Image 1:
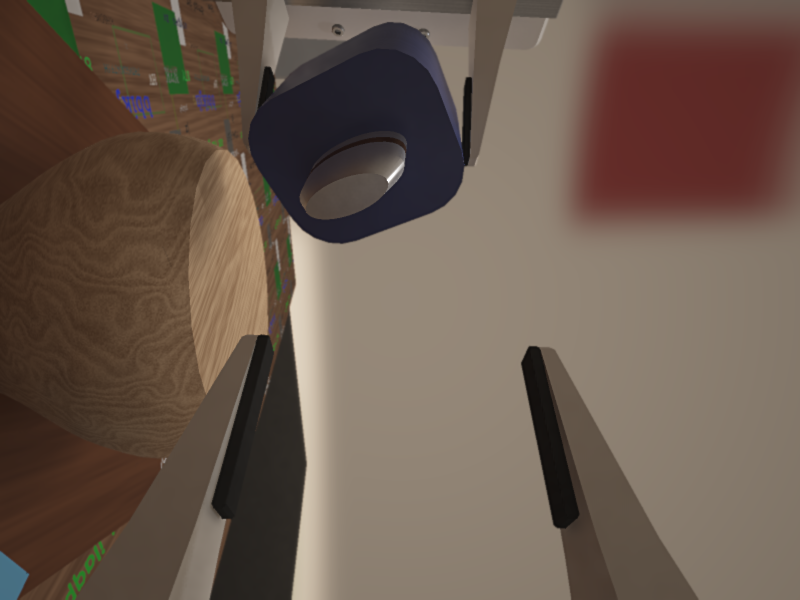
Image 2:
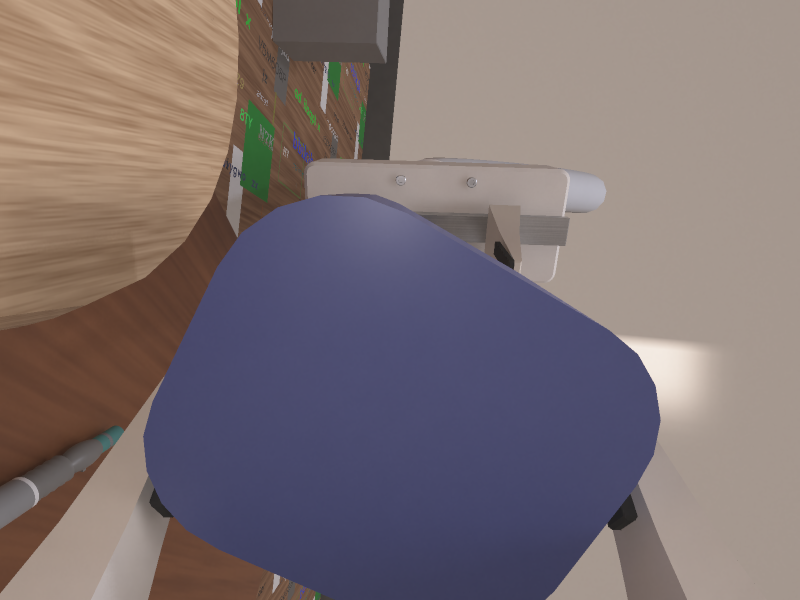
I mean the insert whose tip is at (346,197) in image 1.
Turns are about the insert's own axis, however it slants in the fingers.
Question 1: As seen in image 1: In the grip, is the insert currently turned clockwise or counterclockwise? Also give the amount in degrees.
27 degrees counterclockwise

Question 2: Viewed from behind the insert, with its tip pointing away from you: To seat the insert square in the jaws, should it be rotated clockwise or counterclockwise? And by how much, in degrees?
27 degrees counterclockwise

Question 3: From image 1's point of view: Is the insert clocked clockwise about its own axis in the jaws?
No
